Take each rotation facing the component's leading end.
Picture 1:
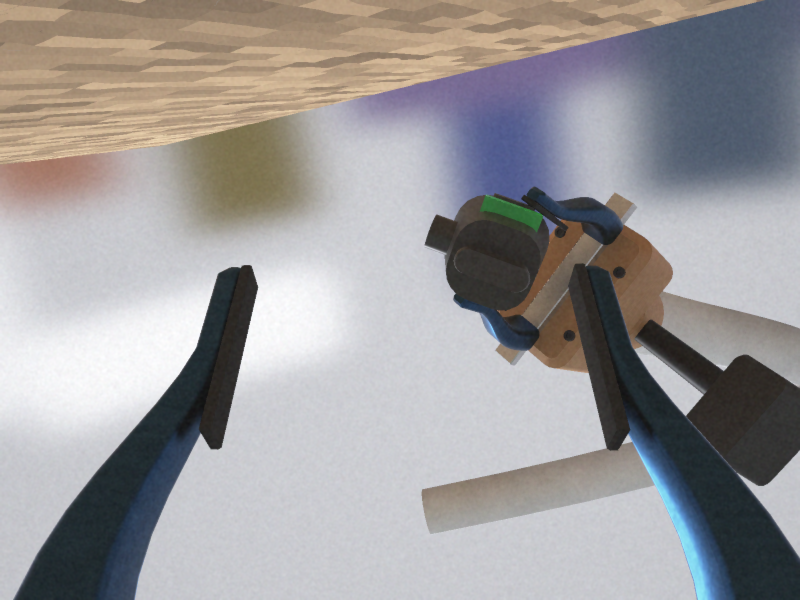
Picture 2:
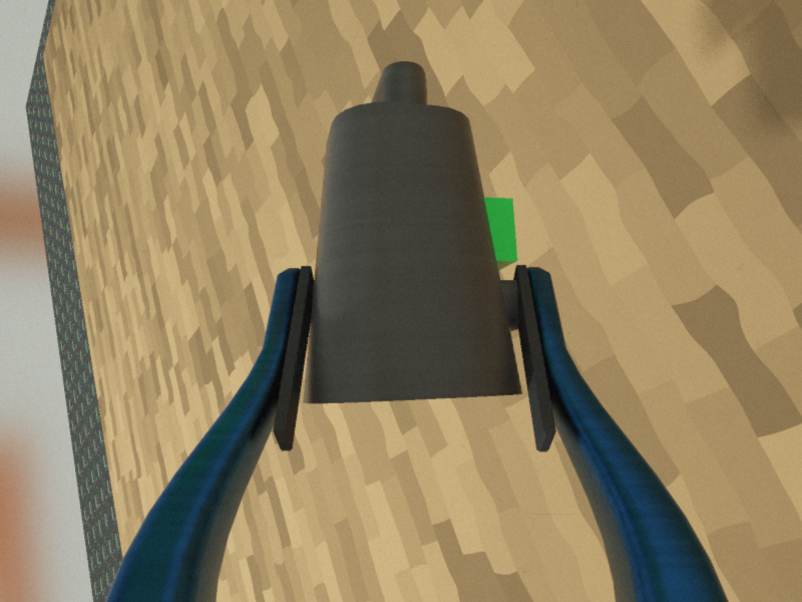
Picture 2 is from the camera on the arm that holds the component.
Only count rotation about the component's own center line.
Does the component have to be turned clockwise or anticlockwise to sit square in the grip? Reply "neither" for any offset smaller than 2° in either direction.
clockwise
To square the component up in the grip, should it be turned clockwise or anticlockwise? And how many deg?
clockwise, 14.6°
